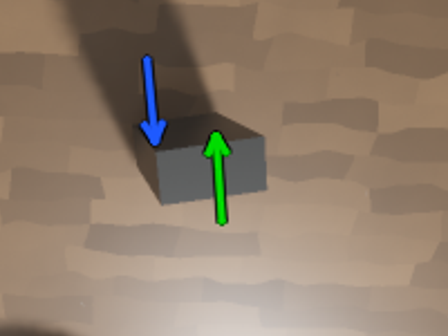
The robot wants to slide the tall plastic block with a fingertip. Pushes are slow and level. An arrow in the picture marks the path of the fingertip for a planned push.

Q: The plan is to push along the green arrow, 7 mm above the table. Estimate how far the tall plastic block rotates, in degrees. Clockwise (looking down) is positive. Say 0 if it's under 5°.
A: -35
